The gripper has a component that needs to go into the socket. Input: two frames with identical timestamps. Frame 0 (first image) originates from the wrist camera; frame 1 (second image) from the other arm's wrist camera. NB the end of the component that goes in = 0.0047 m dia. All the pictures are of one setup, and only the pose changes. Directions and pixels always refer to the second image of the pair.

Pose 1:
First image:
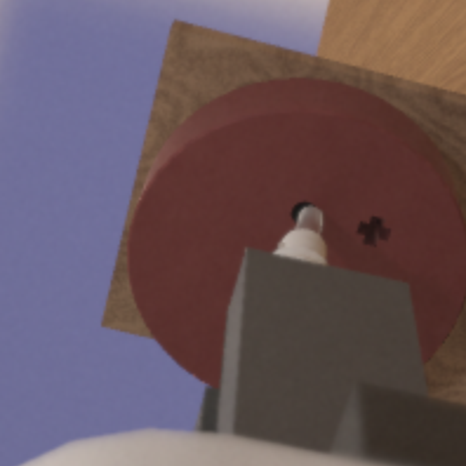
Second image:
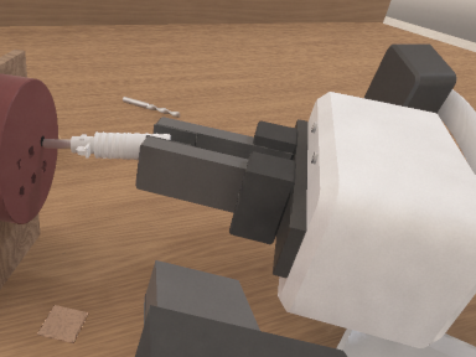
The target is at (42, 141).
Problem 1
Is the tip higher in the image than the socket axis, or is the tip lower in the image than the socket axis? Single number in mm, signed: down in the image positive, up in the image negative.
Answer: 1.1
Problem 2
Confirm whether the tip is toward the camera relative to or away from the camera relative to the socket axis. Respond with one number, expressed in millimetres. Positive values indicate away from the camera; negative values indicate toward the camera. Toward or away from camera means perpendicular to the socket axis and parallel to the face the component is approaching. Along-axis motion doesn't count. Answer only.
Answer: 0.6

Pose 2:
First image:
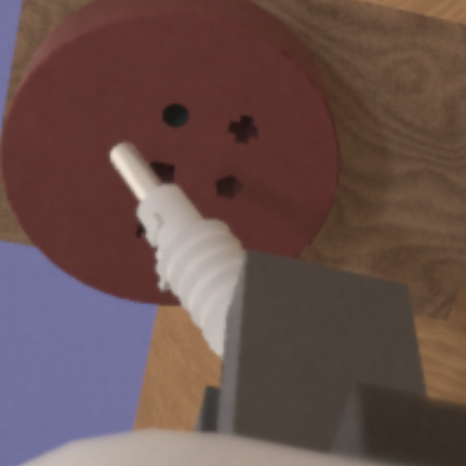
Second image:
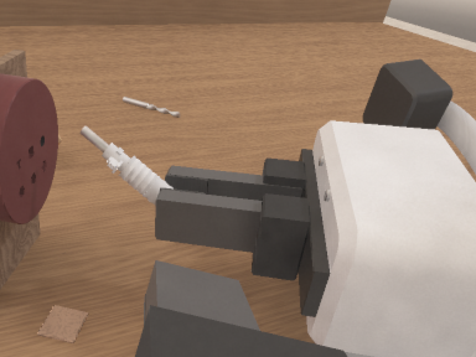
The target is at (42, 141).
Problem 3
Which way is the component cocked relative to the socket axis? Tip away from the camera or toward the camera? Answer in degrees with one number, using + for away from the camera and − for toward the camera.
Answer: -11.1
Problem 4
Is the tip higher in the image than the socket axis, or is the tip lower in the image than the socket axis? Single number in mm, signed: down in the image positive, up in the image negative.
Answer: -8.5
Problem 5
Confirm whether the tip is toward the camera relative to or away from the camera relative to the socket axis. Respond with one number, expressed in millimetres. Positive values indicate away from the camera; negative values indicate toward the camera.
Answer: -2.4

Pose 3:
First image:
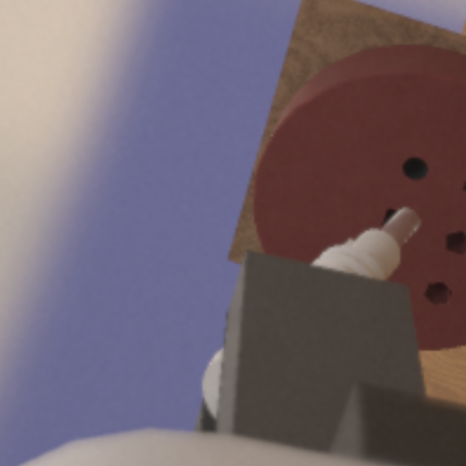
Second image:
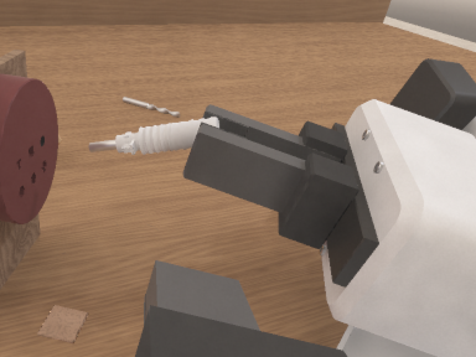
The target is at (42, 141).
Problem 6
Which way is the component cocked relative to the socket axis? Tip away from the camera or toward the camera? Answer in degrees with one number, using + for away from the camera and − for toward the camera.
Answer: 7.5
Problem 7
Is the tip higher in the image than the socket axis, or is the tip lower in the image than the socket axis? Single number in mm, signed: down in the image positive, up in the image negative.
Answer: -0.7
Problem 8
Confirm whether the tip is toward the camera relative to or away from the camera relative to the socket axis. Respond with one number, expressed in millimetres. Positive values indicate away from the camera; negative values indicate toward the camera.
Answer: 1.4

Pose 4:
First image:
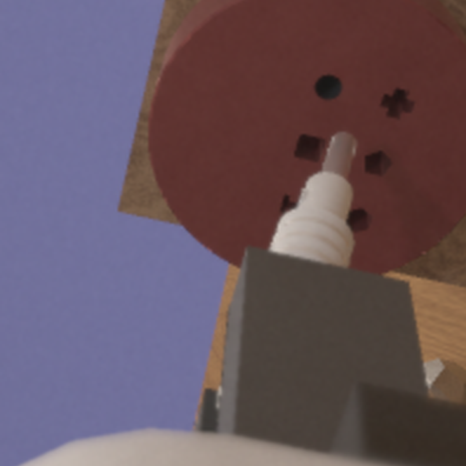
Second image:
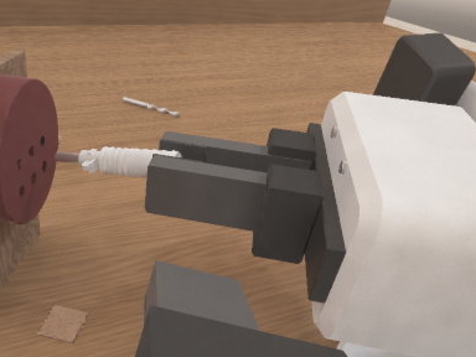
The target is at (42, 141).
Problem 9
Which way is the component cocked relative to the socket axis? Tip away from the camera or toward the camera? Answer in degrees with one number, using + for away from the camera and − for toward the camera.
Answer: 14.6
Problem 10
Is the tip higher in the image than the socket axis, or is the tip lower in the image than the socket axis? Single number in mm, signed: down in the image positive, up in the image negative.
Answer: 6.3
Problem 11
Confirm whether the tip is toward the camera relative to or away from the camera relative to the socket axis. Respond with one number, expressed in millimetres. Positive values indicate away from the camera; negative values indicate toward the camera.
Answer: -3.1

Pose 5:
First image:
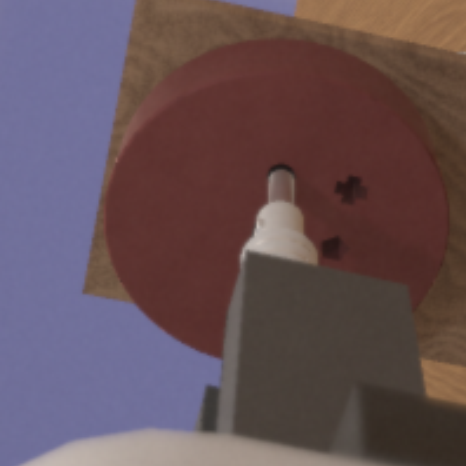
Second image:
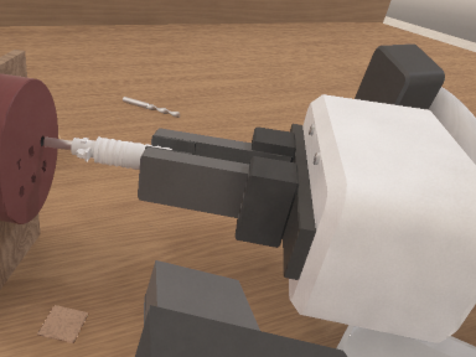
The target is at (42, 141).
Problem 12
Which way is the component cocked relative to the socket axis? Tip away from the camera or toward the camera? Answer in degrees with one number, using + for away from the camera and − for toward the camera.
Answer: -0.4
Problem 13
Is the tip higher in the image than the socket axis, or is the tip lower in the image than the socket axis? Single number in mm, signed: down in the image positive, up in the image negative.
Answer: 0.0
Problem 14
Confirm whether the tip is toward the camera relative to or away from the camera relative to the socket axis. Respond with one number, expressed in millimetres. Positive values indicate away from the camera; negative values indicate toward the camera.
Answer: 0.1
